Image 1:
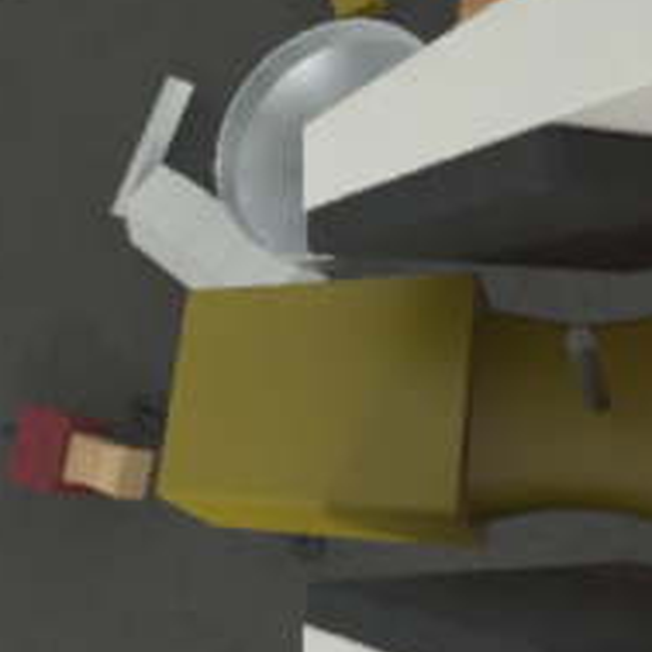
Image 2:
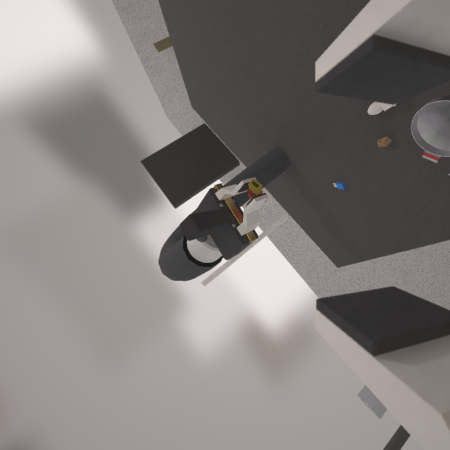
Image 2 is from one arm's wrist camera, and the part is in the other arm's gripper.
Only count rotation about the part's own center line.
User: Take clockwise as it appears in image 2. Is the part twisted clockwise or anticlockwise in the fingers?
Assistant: Anticlockwise
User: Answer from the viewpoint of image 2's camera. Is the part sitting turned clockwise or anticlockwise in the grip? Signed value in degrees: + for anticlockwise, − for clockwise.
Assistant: 17.6
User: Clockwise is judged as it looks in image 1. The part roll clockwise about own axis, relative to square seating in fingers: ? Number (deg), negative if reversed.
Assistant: 17.6
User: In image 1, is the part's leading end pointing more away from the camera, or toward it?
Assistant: Away
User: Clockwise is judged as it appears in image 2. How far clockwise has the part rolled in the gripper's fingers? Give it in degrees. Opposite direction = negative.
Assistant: -17.6
